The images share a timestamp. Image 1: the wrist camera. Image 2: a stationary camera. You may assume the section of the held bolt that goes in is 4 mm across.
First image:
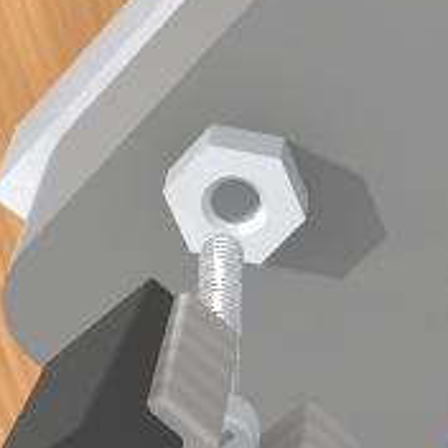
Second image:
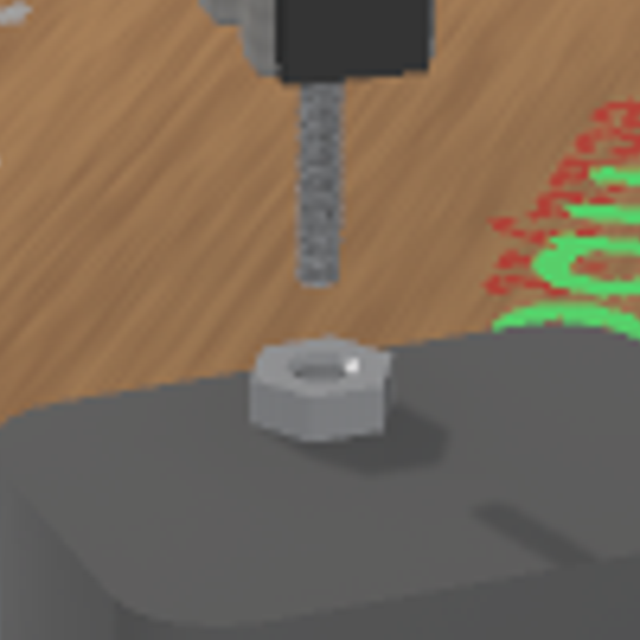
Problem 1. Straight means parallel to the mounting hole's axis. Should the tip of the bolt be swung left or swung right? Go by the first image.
It should be swung right.
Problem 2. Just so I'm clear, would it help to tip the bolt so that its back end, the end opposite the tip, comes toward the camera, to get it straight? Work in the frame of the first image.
Yes
